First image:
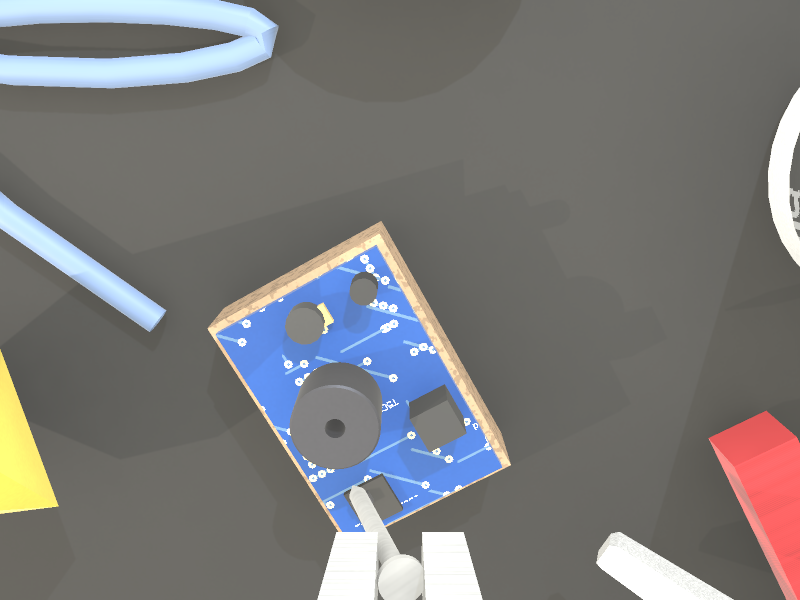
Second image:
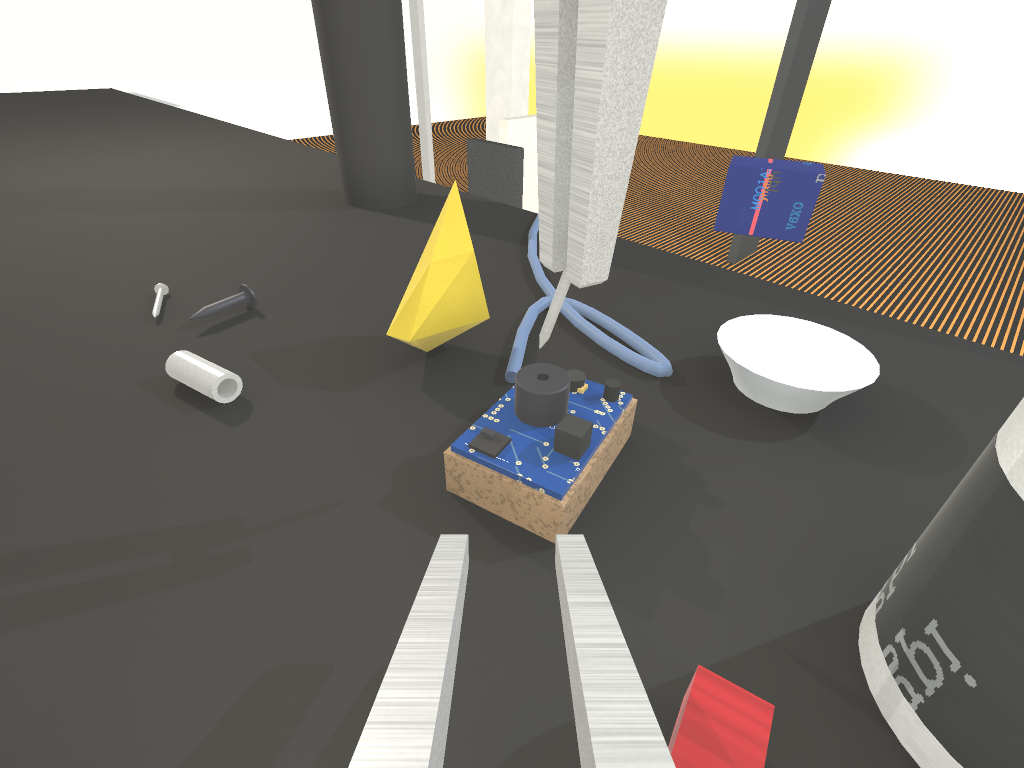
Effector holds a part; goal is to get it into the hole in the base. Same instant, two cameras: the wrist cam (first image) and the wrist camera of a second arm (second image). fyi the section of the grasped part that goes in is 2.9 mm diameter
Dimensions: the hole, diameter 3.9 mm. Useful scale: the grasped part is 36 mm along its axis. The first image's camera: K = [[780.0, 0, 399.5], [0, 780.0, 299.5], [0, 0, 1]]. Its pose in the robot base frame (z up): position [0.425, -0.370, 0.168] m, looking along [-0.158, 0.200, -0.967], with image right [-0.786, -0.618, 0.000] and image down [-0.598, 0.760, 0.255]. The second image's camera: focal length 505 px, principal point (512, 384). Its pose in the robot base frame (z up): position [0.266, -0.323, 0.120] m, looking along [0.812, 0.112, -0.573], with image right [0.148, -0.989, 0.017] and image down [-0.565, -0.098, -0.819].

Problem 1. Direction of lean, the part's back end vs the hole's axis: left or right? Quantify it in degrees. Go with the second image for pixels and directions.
14° right
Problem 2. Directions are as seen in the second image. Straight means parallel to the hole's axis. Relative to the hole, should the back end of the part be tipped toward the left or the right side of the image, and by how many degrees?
Toward the left side, 14 degrees
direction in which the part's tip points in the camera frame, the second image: [-0.25, 0.71, 0.66]
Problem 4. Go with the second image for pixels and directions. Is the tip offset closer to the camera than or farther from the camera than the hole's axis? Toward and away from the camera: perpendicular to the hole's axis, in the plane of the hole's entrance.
closer
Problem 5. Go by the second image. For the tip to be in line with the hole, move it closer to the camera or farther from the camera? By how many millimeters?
6 mm farther
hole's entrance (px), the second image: (542, 377)
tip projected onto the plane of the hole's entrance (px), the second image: (537, 388)
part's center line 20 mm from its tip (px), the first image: (377, 532)
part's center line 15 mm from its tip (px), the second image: (556, 305)
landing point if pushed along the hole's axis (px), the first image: (357, 450)
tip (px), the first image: (353, 486)
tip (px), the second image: (539, 348)
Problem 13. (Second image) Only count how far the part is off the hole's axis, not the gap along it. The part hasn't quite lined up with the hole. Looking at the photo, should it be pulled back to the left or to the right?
It should be pulled back to the right.
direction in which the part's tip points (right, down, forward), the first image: [-0.23, -0.11, 0.97]
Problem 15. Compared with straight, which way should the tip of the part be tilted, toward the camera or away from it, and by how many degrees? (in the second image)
Toward the camera, 7°
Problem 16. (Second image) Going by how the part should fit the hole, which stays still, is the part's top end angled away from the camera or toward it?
The top end is angled 7 degrees toward the camera.
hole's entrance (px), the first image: (335, 428)
